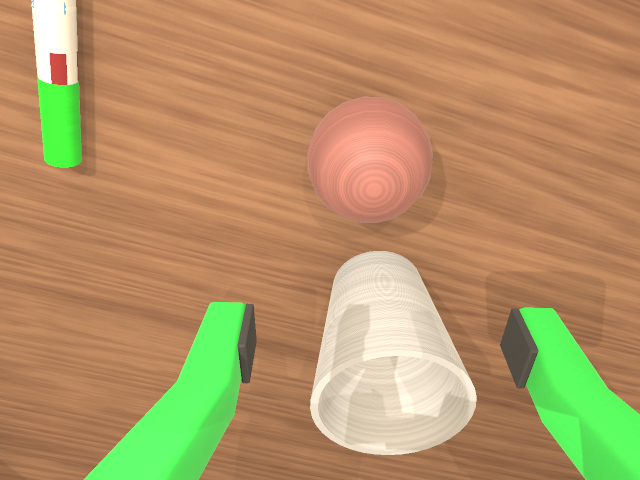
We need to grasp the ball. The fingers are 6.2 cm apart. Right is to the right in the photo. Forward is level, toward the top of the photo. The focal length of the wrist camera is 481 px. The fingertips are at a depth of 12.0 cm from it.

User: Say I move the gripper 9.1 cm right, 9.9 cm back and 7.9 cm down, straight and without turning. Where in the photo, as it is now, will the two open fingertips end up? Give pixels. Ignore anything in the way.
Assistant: [472, 357] and [597, 359]

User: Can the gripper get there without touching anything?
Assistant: No.
